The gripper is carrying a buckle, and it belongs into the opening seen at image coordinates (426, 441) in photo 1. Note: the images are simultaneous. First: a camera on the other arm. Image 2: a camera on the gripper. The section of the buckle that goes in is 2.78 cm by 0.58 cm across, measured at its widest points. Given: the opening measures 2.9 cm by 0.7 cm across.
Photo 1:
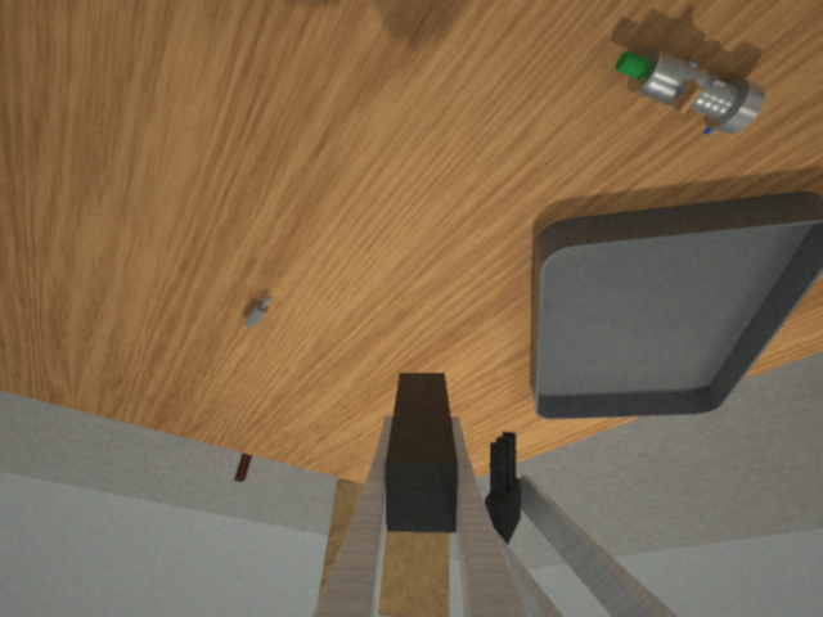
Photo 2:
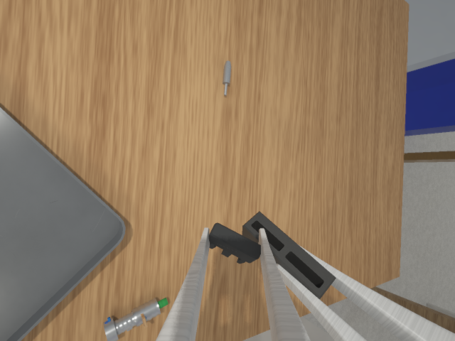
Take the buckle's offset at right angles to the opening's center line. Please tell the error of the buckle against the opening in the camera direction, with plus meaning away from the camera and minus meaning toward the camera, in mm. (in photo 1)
+14.3 mm

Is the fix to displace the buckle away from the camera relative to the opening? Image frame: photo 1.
No

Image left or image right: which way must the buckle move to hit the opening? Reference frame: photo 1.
Image left

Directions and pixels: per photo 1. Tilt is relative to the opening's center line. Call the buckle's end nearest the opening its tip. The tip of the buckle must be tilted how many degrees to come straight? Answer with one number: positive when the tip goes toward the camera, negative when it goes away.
+15.2°

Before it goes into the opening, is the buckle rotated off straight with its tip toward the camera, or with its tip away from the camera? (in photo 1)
It's rotated with its tip away from the camera.
